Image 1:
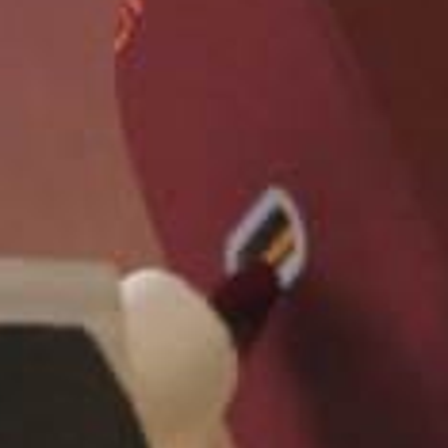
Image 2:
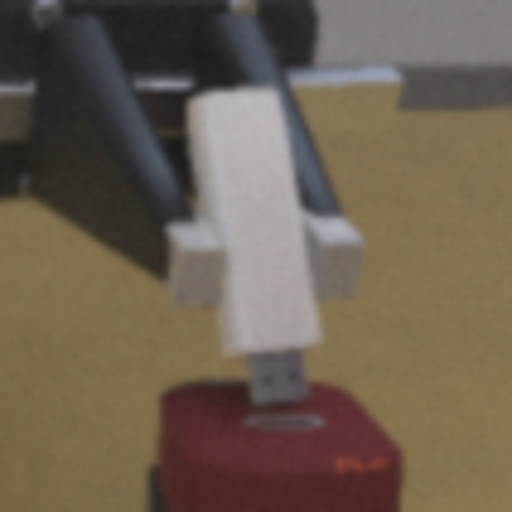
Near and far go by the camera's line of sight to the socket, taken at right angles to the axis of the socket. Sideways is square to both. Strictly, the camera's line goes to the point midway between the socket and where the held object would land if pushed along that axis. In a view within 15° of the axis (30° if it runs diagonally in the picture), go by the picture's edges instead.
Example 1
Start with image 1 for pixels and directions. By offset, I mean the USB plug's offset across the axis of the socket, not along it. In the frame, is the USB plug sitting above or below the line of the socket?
Below
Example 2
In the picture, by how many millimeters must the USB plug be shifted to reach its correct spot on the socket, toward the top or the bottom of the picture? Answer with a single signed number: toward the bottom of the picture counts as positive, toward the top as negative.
-3 mm
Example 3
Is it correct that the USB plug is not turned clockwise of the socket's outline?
Yes
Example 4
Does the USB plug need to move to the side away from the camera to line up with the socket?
Yes
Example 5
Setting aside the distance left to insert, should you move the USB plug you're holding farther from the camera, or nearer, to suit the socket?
Farther
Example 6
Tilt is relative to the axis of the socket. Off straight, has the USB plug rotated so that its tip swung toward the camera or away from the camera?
Away from the camera
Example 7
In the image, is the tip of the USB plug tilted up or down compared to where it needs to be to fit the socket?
up
